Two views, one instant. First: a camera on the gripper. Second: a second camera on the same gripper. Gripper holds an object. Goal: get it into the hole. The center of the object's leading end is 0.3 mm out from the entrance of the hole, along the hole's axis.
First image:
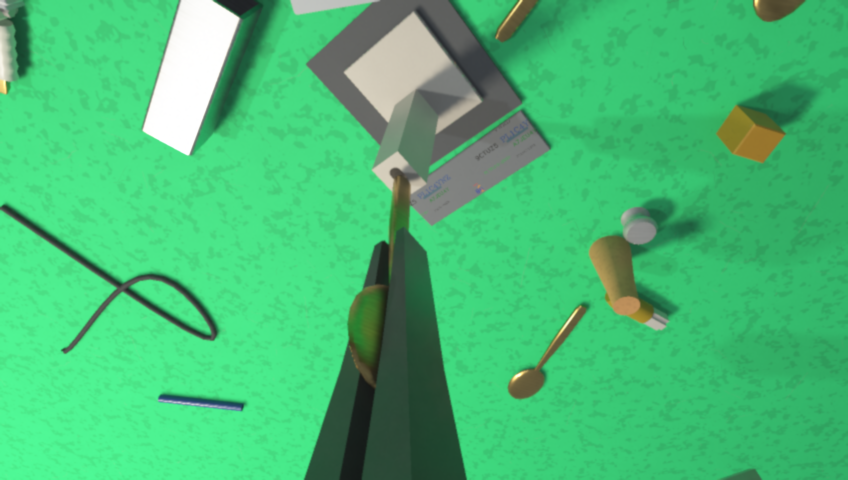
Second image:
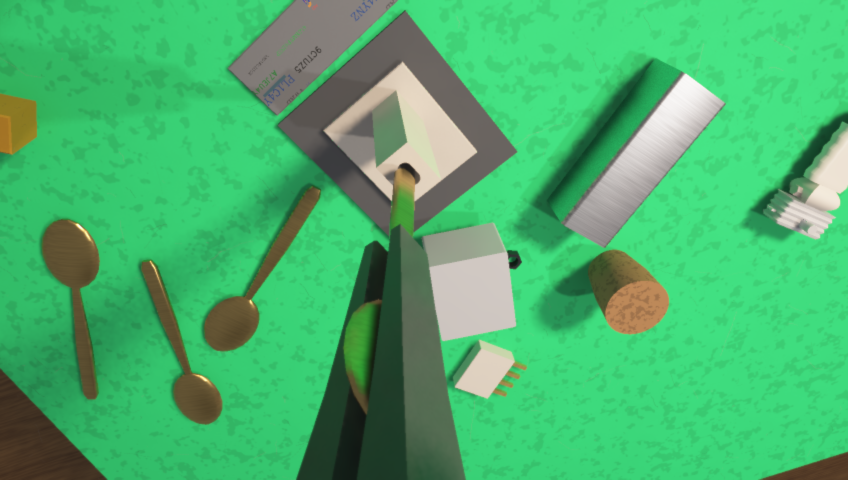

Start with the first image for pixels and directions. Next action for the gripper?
Swing the object's back end 4° to the left and 6° away from the viewer, pivoting on its leading end. Roll it 13° clockwise, as seen from its back end. Shift the object 1.7 mm to the left. Then slide it straight in.

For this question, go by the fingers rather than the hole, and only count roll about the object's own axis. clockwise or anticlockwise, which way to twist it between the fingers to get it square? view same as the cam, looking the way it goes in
clockwise
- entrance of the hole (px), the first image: [399, 176]
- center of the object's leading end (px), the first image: [402, 178]
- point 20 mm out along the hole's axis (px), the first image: [392, 201]
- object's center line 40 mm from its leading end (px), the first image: [399, 225]
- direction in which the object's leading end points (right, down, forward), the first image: [0.00, -0.55, 0.84]
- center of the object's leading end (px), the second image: [404, 172]
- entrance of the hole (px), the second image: [409, 174]
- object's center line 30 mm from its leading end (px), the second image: [402, 213]
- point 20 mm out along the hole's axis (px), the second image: [413, 196]
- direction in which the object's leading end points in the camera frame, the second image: [0.00, -0.55, 0.84]
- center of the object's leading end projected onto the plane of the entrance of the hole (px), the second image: [404, 172]
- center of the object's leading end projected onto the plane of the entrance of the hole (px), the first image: [402, 178]
